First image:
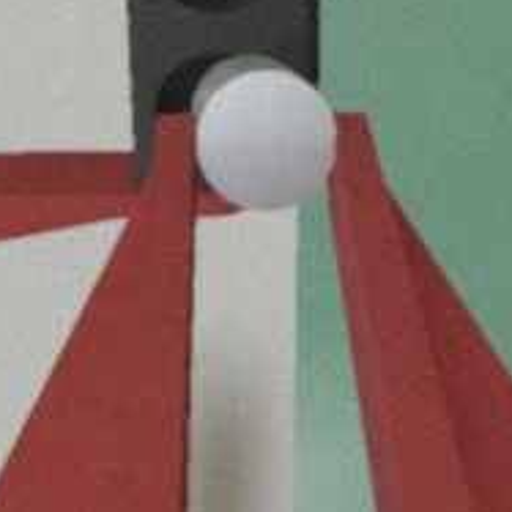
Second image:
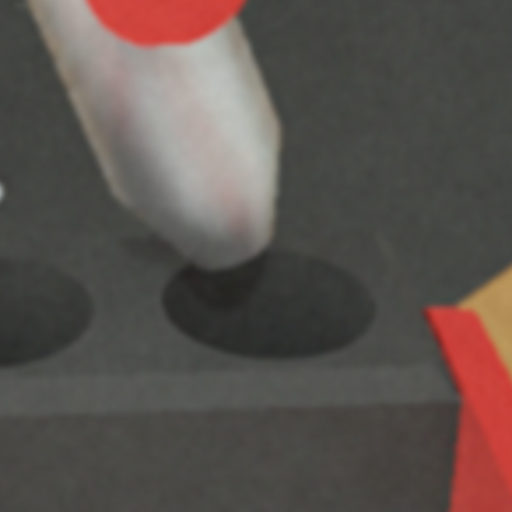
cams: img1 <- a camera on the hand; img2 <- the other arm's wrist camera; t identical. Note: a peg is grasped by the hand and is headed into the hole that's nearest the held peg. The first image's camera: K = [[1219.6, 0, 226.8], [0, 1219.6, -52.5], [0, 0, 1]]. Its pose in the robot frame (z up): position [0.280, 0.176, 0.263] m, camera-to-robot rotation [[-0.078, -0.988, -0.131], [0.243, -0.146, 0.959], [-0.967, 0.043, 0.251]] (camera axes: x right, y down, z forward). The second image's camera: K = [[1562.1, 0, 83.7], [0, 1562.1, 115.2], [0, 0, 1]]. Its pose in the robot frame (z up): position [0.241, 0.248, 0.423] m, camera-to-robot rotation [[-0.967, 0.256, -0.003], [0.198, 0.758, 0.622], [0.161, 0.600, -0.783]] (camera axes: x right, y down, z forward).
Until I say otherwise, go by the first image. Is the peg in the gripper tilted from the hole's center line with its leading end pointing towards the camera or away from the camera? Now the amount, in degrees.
22° away

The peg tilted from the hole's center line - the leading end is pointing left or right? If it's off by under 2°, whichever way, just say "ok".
left

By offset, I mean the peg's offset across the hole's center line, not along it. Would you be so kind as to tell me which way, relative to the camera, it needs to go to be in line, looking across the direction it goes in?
Away from the camera

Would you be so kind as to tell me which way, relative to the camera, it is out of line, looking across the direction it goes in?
Toward the camera
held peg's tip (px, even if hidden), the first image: (245, 105)
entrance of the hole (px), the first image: (219, 111)
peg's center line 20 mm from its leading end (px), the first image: (254, 120)
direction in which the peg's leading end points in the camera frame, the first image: [-0.05, 0.02, 1.00]
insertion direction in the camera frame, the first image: [-0.01, -0.35, 0.94]
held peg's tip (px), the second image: (231, 245)
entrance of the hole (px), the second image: (268, 301)
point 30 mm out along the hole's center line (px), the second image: (281, 20)
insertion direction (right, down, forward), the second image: [0.01, 0.91, 0.41]
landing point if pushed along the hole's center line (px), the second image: (230, 281)
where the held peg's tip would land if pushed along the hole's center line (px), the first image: (245, 93)
